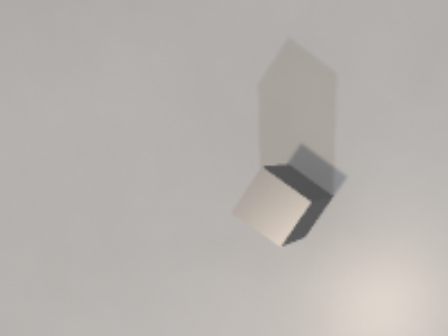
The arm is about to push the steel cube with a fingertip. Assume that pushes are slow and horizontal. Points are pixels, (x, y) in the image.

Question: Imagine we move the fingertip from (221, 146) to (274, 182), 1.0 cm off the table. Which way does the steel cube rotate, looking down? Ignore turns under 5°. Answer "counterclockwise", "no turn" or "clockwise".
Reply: clockwise
